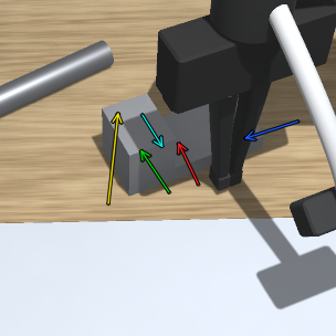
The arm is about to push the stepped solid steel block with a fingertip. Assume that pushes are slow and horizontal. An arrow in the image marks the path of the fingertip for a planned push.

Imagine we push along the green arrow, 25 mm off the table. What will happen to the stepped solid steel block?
It slides, and turns clockwise by about 20° (seen from above).

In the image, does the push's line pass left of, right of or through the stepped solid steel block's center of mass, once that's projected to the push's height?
Left of it

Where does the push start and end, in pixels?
From (169, 192) to (141, 150)
